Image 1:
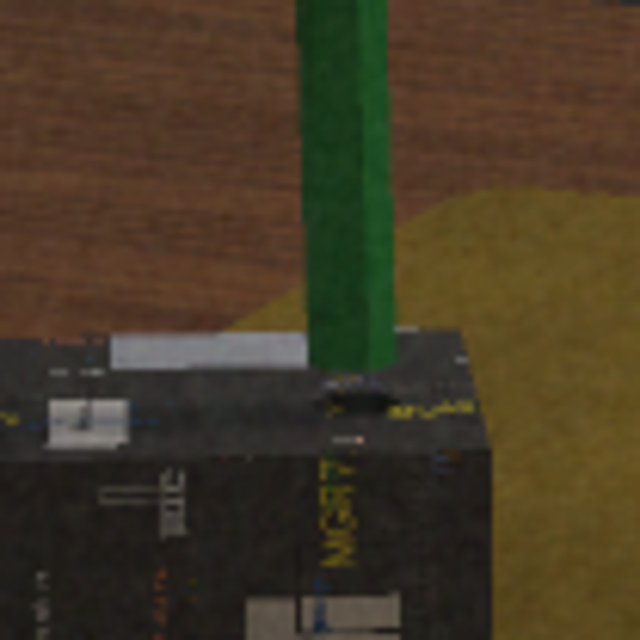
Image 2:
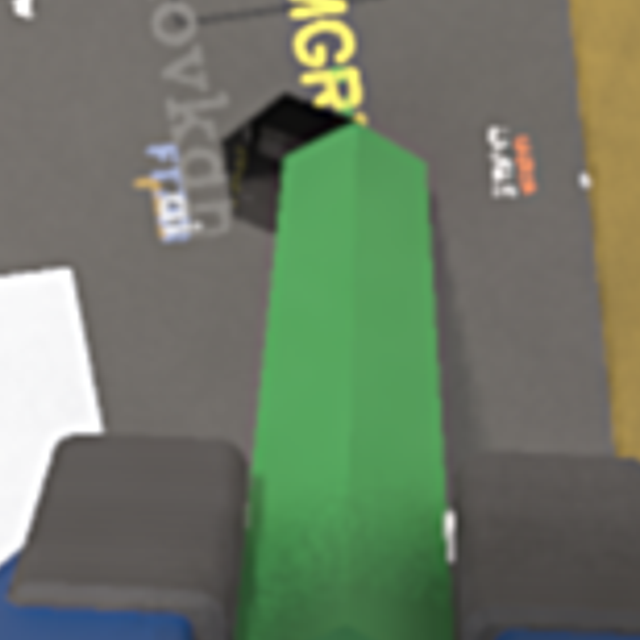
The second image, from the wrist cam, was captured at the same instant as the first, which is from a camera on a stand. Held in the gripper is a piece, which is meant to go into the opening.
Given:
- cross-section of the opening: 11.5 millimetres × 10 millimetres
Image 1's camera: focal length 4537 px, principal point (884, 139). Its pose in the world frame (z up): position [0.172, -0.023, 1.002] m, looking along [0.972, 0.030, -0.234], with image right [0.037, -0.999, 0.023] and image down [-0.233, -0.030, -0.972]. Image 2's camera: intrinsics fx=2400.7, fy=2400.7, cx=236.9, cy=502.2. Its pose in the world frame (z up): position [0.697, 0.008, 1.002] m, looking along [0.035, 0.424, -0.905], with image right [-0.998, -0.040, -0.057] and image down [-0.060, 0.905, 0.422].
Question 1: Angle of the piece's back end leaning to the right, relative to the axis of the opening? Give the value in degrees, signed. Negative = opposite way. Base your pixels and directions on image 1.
-1

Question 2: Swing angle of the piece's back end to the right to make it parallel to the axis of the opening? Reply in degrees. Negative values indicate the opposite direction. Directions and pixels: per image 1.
1

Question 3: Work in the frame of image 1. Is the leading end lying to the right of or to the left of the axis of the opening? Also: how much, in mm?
0.4 mm left

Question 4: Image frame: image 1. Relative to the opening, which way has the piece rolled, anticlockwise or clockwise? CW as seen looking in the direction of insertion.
Clockwise

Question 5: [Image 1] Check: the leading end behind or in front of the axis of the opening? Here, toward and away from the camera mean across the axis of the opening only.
In front

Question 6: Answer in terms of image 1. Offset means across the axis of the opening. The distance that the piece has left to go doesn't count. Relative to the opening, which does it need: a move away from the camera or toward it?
away
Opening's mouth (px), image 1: (356, 403)
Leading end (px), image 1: (352, 362)
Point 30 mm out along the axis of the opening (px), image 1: (354, 165)
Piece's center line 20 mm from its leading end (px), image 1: (347, 202)
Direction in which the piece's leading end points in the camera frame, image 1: [0.00, 0.97, 0.24]
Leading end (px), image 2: (353, 199)
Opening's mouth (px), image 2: (297, 170)
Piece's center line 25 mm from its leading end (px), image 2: (350, 341)
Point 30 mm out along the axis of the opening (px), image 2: (279, 321)
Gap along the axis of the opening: 6.5 mm
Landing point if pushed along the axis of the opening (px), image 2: (354, 170)
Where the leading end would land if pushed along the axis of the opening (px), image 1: (352, 413)
